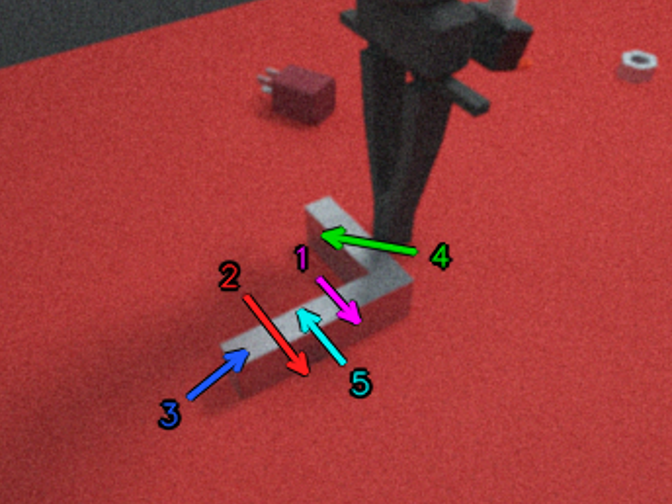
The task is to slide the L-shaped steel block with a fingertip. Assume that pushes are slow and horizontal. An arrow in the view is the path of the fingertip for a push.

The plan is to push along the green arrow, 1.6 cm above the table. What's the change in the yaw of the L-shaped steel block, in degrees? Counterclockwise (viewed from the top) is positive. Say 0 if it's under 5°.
20
